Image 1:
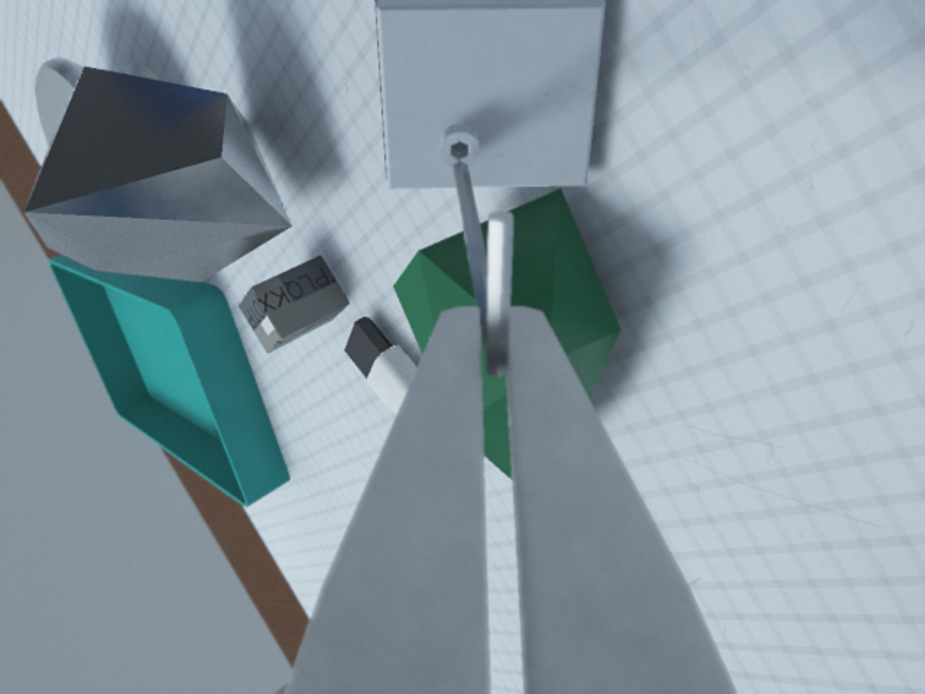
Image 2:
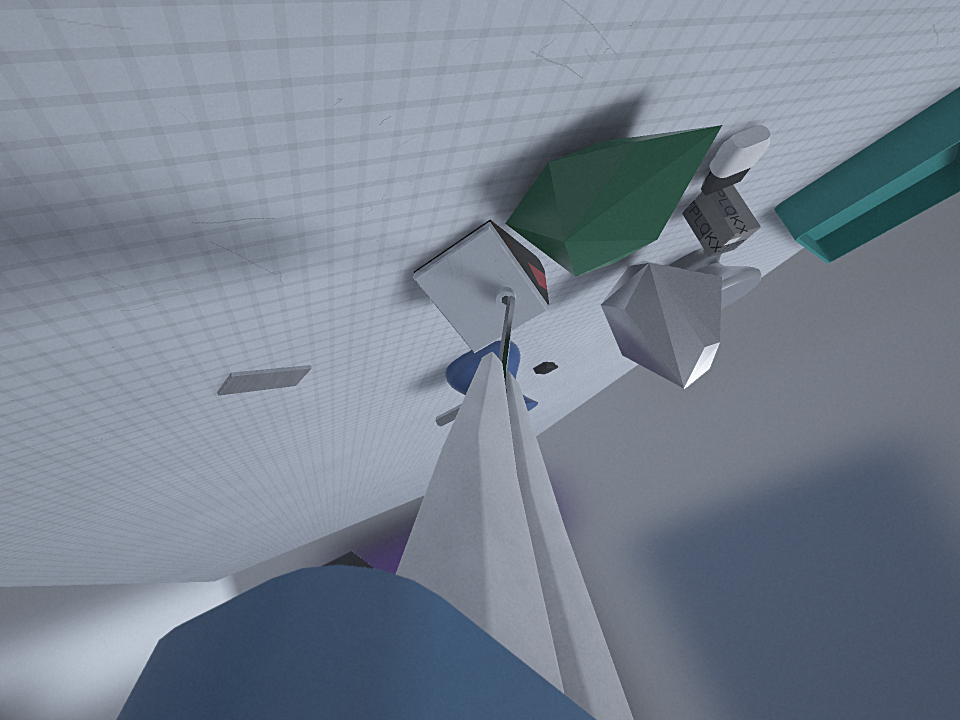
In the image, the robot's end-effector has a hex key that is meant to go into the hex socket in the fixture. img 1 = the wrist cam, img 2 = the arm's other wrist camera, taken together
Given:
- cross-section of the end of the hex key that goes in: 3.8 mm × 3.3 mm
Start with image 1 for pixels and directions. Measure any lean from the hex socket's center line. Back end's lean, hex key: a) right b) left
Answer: a
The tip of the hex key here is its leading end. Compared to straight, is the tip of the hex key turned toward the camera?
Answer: No
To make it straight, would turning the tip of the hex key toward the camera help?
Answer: Yes
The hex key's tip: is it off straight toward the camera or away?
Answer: Away, by 2°.
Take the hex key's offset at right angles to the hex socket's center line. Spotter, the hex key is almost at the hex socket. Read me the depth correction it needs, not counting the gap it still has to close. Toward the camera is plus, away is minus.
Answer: +3.0 mm
